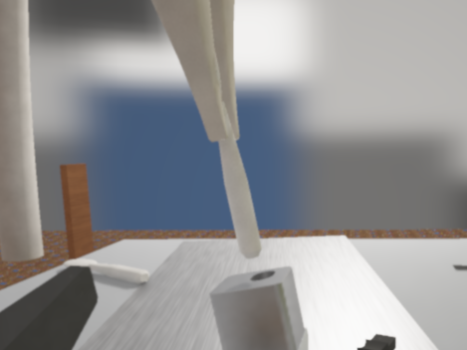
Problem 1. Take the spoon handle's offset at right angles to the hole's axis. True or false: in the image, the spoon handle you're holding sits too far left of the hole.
True
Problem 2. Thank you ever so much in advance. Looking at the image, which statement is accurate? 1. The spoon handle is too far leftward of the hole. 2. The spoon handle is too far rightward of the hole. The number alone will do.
1
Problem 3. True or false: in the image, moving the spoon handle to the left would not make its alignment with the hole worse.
False
